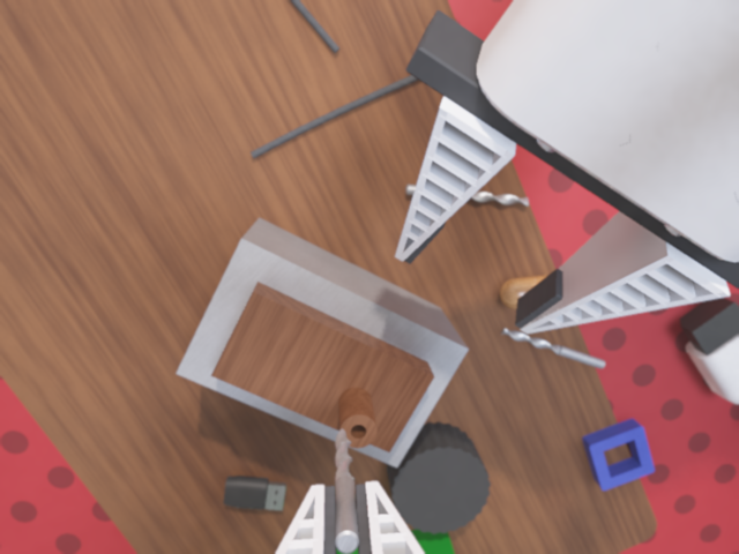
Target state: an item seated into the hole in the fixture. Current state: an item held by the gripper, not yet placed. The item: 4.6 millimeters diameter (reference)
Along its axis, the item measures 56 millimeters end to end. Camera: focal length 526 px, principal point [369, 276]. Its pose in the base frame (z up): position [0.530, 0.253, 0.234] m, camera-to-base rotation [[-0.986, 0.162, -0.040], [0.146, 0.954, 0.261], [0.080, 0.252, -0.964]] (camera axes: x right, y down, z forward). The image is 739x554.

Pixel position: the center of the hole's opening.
[358, 431]
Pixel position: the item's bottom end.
[343, 436]
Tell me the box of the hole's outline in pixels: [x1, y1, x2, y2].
[350, 424, 366, 438]
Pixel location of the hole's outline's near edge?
[357, 424]
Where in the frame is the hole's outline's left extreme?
[350, 432]
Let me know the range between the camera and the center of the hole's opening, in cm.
17.6 cm
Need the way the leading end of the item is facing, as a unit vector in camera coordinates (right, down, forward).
[-0.06, -0.08, 1.00]
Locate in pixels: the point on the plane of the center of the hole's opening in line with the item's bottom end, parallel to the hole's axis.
[342, 418]
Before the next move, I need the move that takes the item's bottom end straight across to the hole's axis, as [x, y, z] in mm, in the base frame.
[-4.4, 5.5, 0.0]
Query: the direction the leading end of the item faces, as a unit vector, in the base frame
[0.01, 0.18, -0.98]
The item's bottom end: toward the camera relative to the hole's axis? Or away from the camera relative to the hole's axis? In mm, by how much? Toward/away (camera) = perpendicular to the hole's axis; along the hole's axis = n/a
Toward, 5.1 mm
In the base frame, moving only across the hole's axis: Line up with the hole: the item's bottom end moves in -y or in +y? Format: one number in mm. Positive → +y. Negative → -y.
5.5
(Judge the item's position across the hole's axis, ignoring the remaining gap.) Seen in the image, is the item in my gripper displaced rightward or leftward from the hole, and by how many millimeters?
Leftward, 4.9 mm
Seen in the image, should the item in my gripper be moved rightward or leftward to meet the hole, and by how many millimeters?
Rightward, 4.9 mm
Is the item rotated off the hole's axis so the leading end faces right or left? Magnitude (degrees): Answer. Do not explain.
0°
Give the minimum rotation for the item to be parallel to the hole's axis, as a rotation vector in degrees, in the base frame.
[-10, 1, 0]
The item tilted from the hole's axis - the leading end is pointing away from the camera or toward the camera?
Away
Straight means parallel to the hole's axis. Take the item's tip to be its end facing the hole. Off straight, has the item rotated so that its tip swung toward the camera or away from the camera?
Away from the camera
